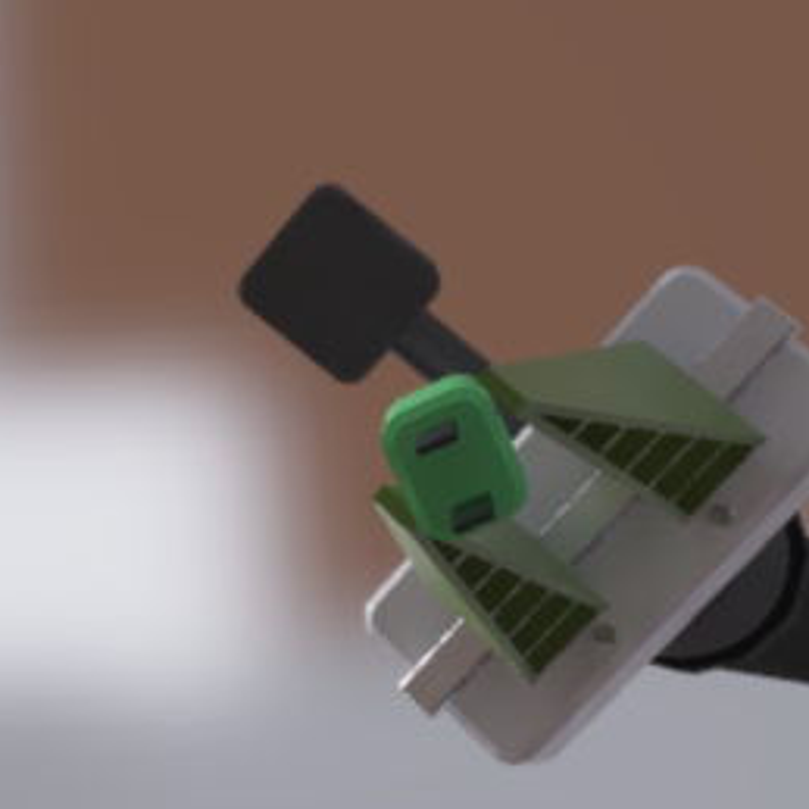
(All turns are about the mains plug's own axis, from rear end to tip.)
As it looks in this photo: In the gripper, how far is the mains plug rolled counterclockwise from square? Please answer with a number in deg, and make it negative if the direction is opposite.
-25

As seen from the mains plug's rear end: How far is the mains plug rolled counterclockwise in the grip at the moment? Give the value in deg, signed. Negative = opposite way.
25

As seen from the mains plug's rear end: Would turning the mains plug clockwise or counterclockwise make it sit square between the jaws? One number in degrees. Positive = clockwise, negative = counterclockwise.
25
